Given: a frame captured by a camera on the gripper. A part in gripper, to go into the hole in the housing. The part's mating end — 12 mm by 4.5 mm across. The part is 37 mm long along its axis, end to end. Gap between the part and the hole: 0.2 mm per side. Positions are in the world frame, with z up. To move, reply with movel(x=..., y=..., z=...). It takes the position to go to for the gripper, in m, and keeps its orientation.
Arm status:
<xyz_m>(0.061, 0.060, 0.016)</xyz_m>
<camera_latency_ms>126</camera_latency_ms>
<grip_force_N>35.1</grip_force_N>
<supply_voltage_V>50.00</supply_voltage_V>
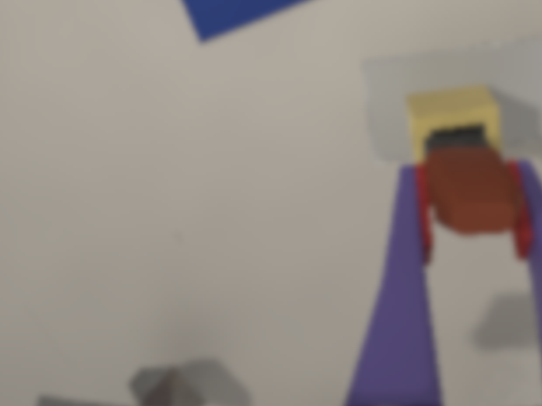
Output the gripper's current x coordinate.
0.061 m
